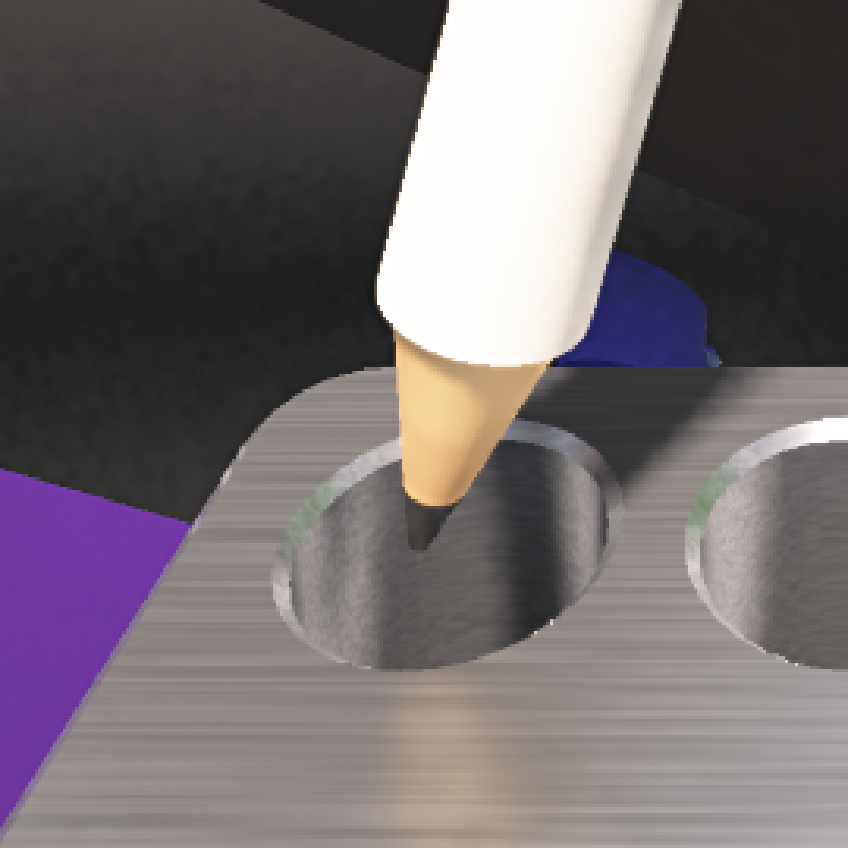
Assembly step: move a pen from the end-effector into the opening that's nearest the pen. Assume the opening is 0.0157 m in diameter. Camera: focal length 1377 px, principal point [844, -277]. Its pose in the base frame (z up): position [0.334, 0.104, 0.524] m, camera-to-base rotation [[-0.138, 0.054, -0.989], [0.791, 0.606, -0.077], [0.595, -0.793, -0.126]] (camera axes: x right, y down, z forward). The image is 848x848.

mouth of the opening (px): [453, 529]
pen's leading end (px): [419, 543]
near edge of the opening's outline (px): [461, 649]
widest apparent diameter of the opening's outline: 330 px
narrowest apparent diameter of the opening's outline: 213 px
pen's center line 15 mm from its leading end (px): [495, 263]
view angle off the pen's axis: 51 degrees
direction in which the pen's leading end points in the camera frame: [-0.28, 0.95, 0.11]
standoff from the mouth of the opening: 1.7 mm
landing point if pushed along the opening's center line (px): [420, 574]
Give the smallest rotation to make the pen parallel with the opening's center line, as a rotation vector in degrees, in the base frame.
[15, 5, 2]
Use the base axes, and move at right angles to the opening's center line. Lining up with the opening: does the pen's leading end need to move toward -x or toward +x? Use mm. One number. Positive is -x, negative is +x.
3.0
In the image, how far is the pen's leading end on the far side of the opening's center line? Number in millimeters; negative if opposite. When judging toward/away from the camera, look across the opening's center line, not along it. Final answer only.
-2.6
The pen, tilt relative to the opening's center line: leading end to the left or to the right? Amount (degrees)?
16 degrees left
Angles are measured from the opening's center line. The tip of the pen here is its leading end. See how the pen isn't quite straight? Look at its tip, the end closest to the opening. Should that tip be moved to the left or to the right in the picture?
Right
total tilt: 16 degrees
